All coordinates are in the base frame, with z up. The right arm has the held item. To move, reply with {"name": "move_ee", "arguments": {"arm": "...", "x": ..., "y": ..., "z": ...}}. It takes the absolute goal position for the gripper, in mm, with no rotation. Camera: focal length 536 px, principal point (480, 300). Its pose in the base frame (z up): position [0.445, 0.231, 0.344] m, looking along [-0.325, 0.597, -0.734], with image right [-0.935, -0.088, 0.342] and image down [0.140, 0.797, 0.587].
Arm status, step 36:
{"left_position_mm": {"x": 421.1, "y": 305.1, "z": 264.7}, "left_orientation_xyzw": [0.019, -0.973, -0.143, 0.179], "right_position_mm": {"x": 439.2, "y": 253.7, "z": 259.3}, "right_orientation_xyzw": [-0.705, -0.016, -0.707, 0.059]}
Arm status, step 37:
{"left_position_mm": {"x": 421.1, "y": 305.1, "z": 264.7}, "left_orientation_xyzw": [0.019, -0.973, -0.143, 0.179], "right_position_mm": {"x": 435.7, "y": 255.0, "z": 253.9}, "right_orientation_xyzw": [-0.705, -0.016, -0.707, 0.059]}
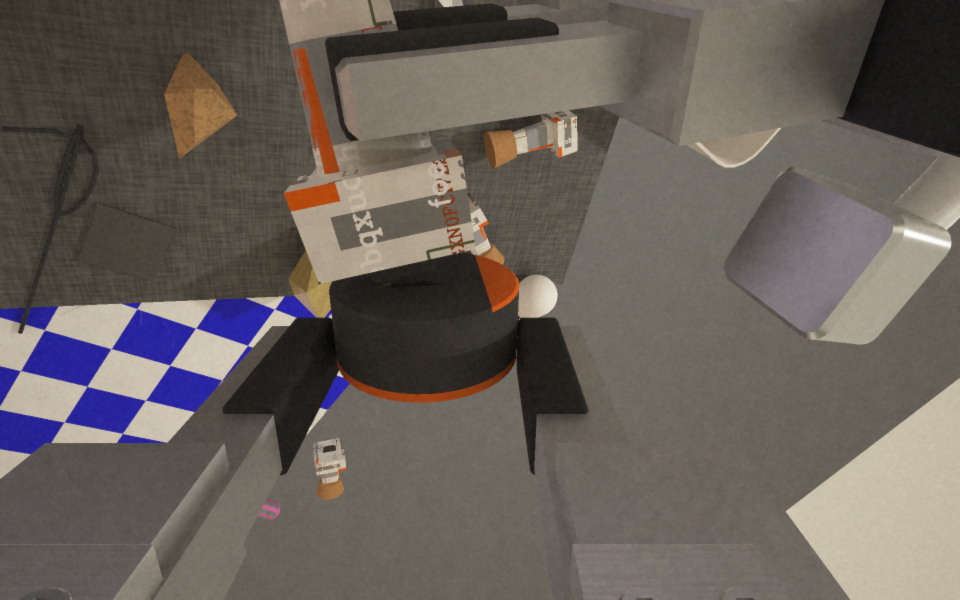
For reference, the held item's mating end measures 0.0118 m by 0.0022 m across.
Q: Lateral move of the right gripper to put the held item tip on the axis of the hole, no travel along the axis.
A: {"name": "move_ee", "arguments": {"arm": "right", "x": 434.2, "y": 255.7, "z": 251.1}}
